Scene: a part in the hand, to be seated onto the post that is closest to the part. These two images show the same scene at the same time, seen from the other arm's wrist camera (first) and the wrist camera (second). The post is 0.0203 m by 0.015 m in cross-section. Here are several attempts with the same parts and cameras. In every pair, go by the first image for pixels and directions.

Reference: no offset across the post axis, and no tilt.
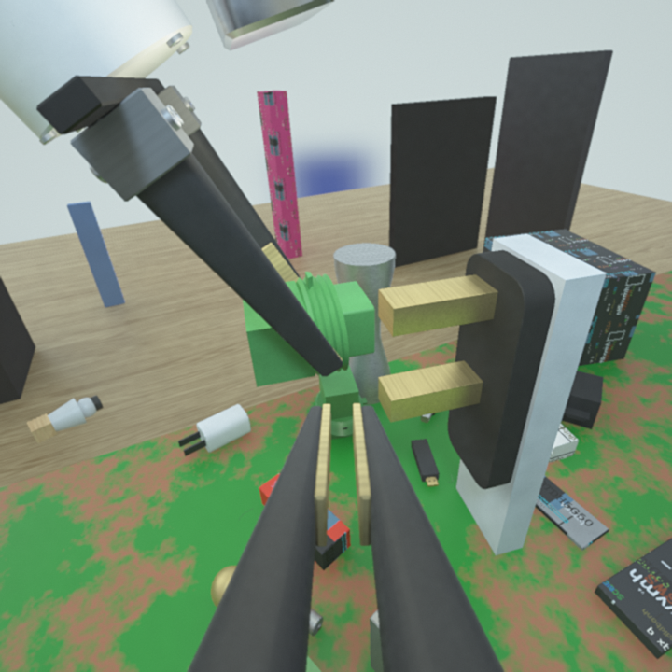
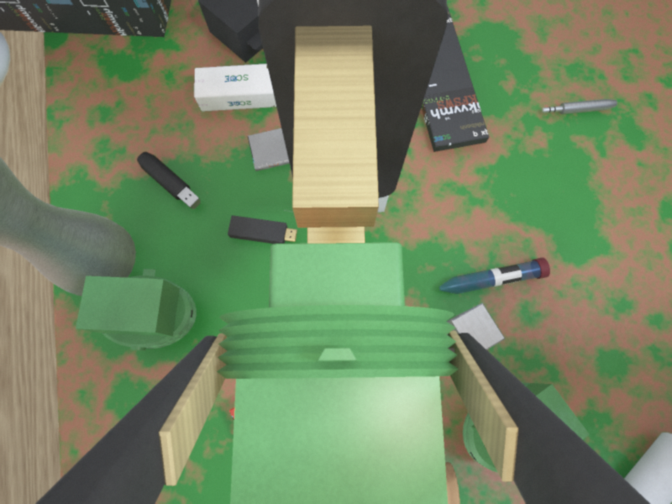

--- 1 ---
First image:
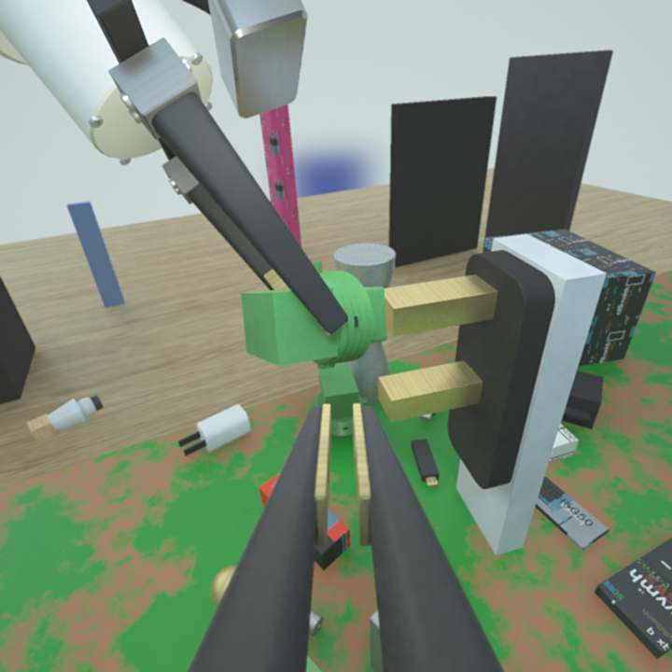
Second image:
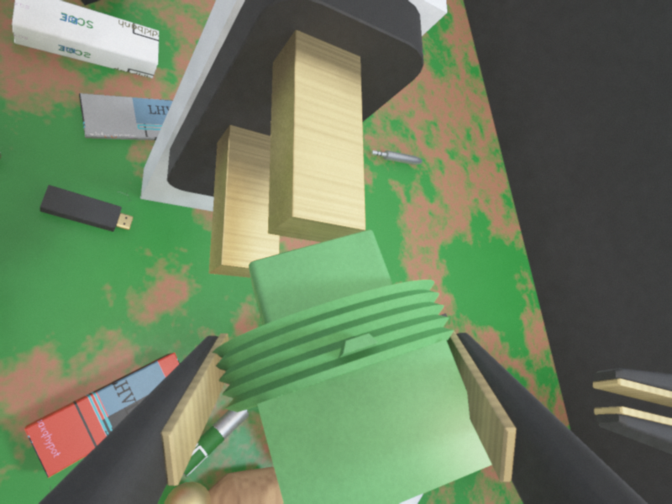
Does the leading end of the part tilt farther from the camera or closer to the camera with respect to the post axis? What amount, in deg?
farther, 18°
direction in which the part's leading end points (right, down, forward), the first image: [0.87, -0.12, 0.48]
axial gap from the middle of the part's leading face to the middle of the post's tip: 7.9 mm

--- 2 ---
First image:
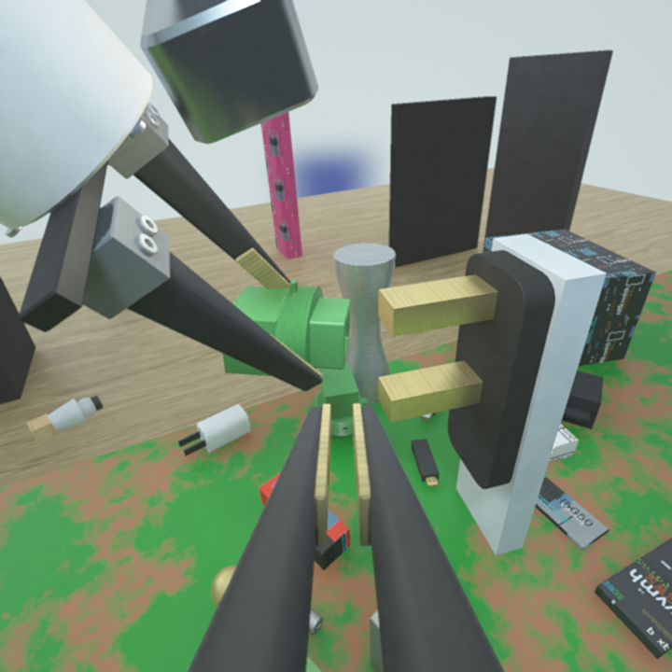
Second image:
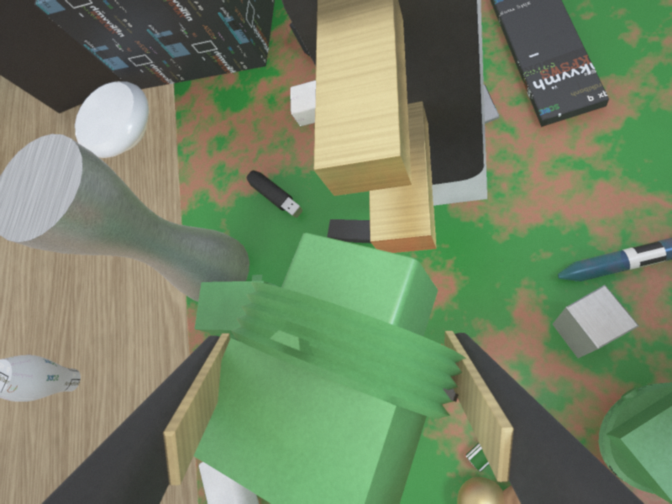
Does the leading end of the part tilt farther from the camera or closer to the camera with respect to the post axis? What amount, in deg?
closer, 17°
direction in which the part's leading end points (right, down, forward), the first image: [0.99, 0.05, -0.10]
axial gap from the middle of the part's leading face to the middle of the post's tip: 18.7 mm
